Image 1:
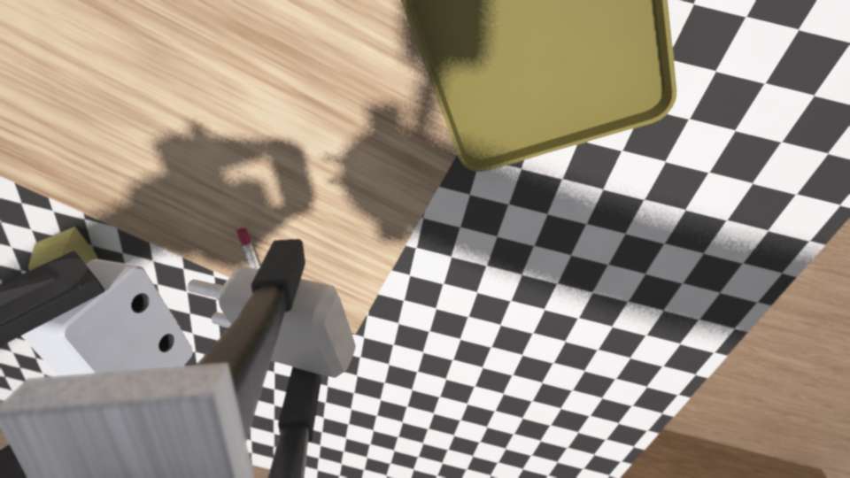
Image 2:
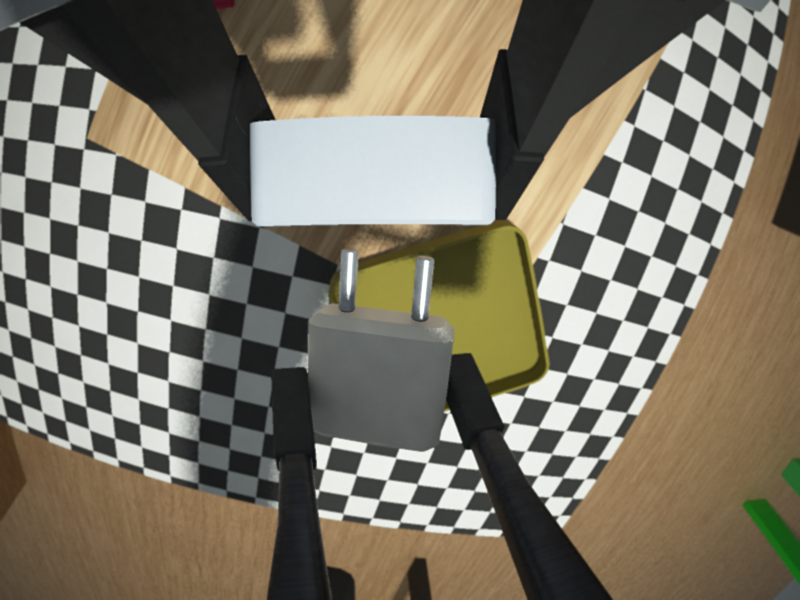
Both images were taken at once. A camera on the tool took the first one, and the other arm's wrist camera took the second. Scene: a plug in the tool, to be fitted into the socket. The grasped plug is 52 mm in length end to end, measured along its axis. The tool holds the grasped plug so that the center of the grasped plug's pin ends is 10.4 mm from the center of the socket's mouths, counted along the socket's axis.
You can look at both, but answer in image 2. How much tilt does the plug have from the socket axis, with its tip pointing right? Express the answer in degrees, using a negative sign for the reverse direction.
5

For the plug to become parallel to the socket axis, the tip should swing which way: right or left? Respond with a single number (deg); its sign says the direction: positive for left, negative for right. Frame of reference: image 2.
5

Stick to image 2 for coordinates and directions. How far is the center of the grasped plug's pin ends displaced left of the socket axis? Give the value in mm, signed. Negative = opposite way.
-0.7

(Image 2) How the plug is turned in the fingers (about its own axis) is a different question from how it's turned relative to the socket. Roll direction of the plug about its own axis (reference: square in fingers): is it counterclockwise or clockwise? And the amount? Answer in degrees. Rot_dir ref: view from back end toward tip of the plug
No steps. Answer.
23° counterclockwise

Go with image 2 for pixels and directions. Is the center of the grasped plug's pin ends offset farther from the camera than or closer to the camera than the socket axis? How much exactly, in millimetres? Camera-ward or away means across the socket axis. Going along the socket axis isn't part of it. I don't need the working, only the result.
11.9 mm farther

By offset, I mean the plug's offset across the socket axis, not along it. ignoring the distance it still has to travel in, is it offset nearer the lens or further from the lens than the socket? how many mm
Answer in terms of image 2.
further from the lens, 11.9 mm

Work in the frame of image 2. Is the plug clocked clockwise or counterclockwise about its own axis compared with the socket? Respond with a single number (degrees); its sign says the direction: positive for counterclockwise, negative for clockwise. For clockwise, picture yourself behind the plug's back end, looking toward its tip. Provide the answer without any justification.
9
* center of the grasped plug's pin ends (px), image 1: [203, 302]
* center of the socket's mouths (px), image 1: [154, 323]
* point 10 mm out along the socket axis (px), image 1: [178, 328]
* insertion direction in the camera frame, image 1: [-0.95, -0.10, 0.28]
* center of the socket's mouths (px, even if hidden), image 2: [383, 214]
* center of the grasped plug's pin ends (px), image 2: [387, 253]
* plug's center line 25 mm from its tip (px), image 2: [380, 348]
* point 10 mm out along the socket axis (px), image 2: [384, 259]
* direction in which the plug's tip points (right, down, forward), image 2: [0.08, -0.96, -0.25]
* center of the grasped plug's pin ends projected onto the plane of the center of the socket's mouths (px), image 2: [387, 211]
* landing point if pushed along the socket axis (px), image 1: [179, 297]

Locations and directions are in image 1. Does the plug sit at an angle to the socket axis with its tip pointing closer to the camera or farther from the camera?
closer

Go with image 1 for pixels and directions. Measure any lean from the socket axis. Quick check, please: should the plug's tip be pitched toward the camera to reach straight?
No
